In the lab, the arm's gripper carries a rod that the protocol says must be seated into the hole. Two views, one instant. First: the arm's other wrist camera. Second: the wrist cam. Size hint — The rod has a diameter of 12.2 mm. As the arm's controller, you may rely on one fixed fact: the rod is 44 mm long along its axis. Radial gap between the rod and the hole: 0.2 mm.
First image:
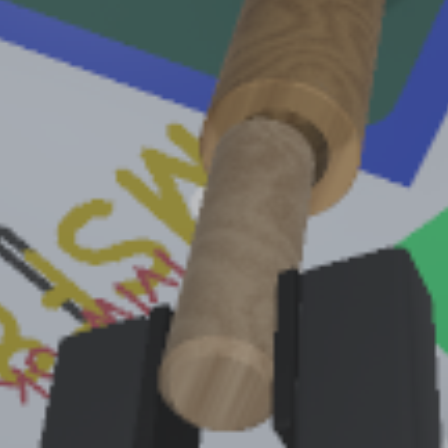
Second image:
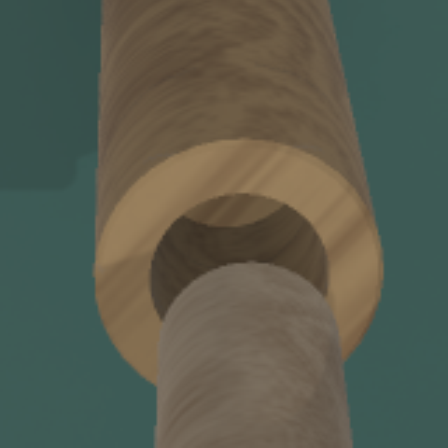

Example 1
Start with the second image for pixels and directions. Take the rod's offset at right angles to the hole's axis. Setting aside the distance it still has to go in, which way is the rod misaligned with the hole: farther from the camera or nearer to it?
Farther

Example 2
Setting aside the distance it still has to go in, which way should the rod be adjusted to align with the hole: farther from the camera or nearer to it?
Nearer
